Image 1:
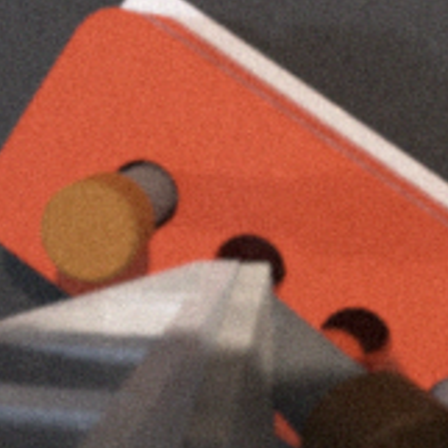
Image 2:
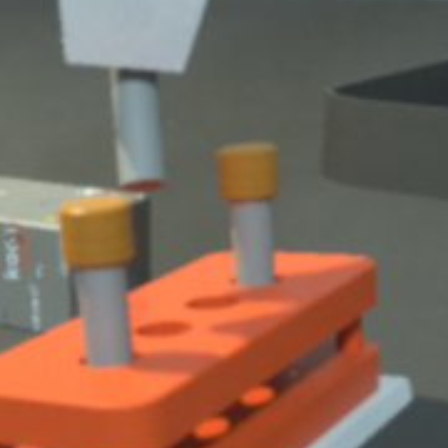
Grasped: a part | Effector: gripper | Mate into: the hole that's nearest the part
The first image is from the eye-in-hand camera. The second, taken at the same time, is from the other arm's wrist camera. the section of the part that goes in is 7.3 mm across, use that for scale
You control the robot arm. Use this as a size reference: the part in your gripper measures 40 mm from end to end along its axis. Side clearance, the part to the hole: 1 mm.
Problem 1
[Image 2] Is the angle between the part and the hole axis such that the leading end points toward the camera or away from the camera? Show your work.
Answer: If it were straight, the part would be seen about 81° from end-on
It's seen about 104° from end-on
Its back end leans 104 - 81 = 23° away from the camera, so its leading end points toward the camera
So: Toward

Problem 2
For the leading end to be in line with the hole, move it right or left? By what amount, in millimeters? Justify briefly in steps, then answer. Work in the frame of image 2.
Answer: Leading end at (143, 185), hole at (164, 328)
Gap along the axis ≈ 22.7 mm
Pushed straight in, it lands at (155, 326)
Its miss has a component of 8.0 px left
Scale that way ≈ 6.23 px/mm
Offset = 8.0 / 6.23 = 1.3 mm
So: Right, 1.3 mm

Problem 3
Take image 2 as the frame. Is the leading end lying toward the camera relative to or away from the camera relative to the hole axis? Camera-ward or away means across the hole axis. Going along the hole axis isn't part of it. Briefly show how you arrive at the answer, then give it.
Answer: Image 2: leading end at (143, 185), hole at (164, 328)
Image 1: leading end at (240, 312), hole at (248, 270)
Let g be the gap along the axis, d the offset away from image 2's camera, and s the offset to the right in image 2
s ≈ -1.3 mm
In image 2 it looks 22.5 mm out along the axis: 0.96 g + 0.27 d = 22.5
In image 1 it looks 1.3 mm across the axis (right is positive): 0.9 d + 0.43 s = 1.3
Solving: g = 22.9 mm, d = 2.1 mm
So: Away
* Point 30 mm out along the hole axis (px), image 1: (208, 345)
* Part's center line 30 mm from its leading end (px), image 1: (358, 429)
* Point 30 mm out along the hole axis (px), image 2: (147, 139)
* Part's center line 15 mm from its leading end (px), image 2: (135, 91)
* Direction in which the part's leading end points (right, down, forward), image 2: [0.08, 0.99, -0.08]
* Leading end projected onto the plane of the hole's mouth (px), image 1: (265, 261)

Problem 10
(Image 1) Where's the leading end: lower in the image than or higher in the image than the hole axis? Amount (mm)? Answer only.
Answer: Higher, 1.2 mm

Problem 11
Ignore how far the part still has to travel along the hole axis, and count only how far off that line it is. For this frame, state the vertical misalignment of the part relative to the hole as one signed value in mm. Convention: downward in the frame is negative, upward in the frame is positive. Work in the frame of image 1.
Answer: +1.2 mm

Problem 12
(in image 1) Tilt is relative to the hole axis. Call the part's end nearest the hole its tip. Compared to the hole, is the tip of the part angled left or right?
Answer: Left.

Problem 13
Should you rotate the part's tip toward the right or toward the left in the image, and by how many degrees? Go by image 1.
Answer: Toward the right, 24°
